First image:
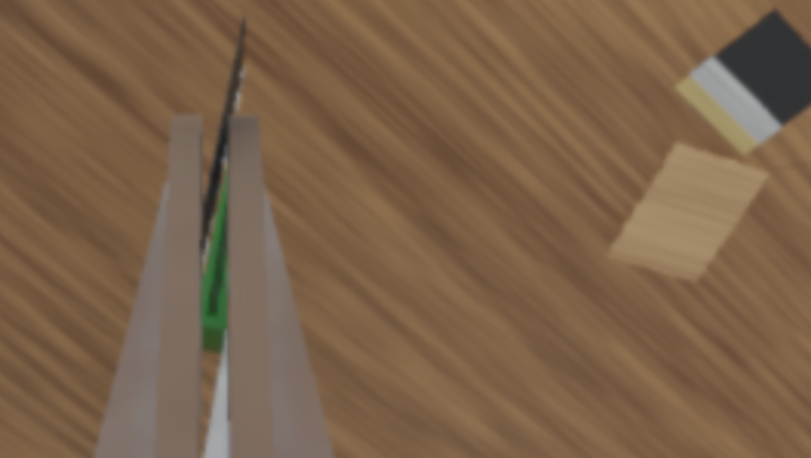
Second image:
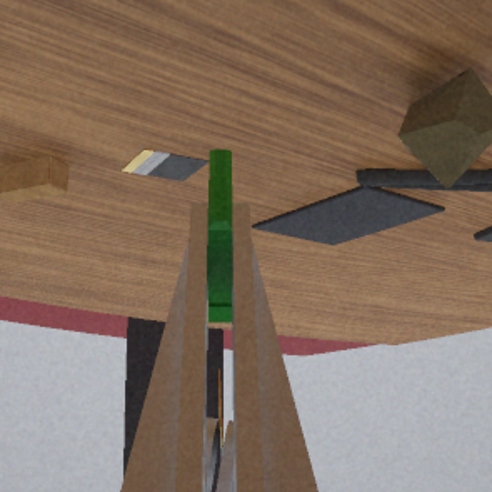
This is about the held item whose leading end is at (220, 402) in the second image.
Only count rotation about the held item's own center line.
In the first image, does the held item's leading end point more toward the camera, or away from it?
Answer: Away

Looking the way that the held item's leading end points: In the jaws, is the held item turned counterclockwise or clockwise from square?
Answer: Clockwise
